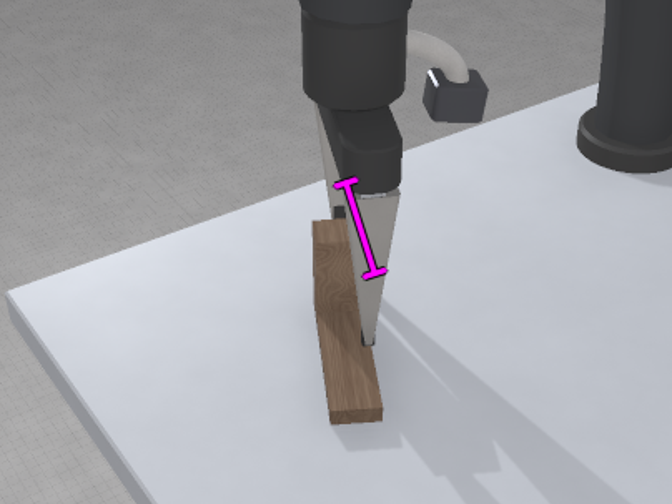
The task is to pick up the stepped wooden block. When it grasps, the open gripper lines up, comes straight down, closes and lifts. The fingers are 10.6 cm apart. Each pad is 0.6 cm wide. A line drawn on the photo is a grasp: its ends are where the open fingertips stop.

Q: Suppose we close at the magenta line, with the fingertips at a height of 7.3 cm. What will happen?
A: The fingers miss it, and close on air.
